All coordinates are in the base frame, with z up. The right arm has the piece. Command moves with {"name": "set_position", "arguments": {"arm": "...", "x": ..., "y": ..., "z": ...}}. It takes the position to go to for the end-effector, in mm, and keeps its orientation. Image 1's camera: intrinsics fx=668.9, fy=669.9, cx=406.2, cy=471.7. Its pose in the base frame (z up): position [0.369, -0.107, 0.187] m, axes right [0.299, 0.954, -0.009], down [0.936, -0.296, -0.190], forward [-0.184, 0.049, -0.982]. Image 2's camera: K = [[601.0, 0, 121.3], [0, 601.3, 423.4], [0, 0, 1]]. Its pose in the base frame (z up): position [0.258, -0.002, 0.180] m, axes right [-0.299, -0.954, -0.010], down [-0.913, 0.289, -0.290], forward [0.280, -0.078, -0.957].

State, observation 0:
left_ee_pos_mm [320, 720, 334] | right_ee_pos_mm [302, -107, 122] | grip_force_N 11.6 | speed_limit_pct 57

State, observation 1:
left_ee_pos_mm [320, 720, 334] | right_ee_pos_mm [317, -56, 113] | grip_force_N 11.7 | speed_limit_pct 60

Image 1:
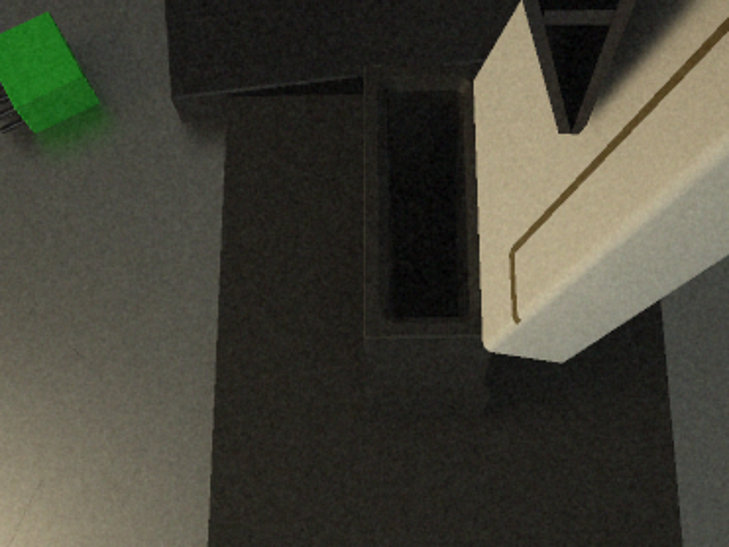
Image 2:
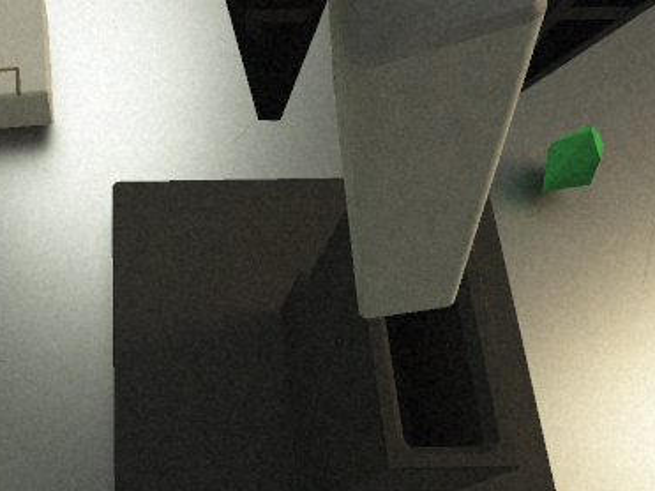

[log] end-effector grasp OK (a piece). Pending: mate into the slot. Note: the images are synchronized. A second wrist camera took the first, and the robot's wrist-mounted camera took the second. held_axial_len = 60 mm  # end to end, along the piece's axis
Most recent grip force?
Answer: 11.7 N
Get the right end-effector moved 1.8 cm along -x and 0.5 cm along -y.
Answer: {"name": "set_position", "arguments": {"arm": "right", "x": 299, "y": -61, "z": 113}}
